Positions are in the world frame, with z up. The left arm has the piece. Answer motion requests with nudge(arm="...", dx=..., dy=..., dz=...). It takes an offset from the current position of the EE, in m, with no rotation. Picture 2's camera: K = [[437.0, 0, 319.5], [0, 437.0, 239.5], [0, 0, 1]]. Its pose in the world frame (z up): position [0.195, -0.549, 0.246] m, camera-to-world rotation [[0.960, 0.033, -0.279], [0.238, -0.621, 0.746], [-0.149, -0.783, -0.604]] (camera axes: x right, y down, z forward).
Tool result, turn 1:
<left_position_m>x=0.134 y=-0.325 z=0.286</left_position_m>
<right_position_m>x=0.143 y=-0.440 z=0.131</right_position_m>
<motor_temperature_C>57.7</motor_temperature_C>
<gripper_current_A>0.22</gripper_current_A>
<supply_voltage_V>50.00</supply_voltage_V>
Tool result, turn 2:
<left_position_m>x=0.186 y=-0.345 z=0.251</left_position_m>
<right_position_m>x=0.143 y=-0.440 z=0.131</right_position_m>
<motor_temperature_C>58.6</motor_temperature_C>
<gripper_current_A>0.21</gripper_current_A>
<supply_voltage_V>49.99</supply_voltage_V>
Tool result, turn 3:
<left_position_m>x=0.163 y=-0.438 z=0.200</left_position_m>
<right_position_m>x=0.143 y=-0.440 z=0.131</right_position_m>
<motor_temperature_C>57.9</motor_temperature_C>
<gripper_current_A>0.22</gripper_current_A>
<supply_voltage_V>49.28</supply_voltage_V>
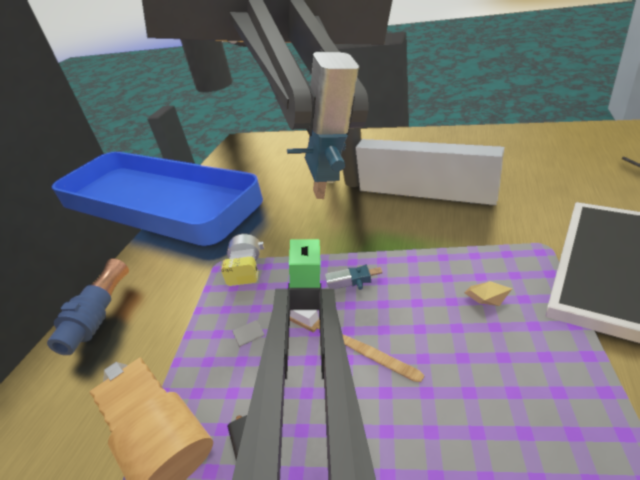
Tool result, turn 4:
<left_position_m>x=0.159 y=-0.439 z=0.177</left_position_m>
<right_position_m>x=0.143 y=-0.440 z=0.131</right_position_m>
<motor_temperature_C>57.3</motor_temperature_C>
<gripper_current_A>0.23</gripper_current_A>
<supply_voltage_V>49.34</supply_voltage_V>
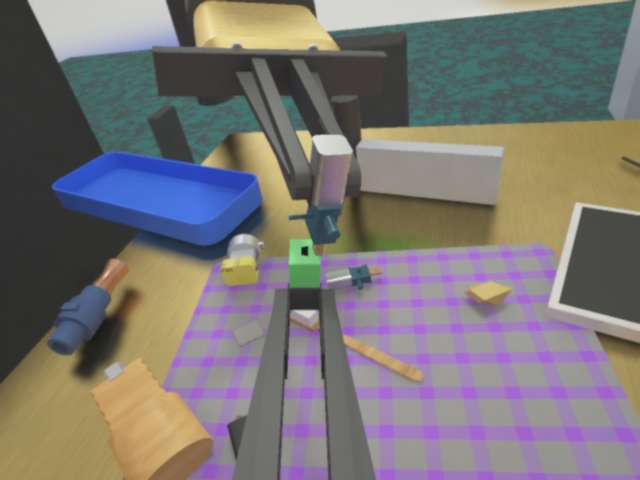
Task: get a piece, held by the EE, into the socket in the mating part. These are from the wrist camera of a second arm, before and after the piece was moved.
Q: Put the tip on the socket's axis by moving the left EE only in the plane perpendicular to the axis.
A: nudge(arm="left", dx=-0.004, dy=0.000, dz=0.001)
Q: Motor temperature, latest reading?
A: 57.3 C
